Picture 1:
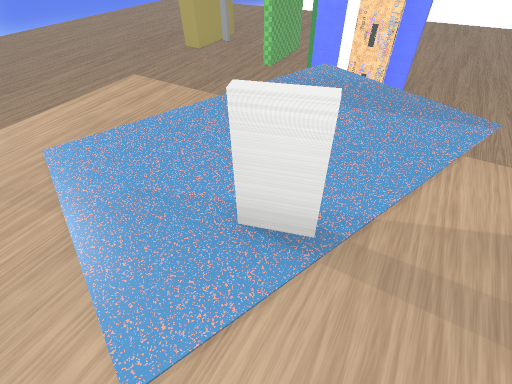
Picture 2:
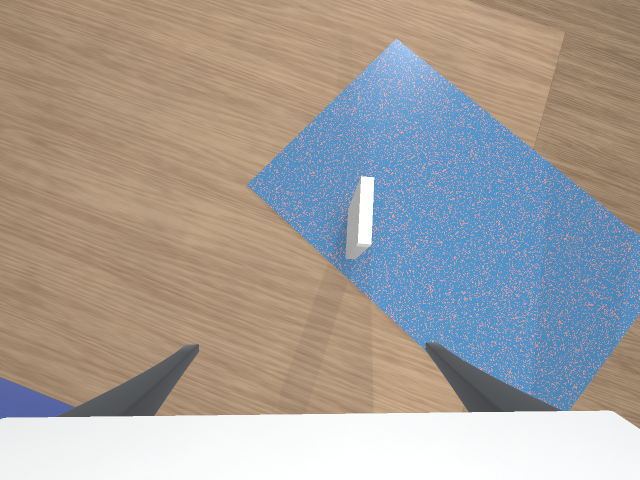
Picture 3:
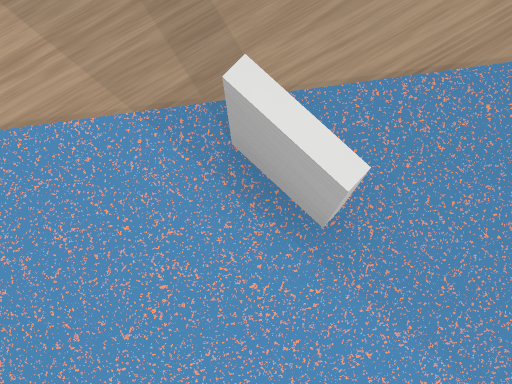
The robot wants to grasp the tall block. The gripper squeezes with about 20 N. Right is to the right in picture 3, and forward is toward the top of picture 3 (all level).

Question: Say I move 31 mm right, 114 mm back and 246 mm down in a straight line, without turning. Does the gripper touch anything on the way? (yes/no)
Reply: yes
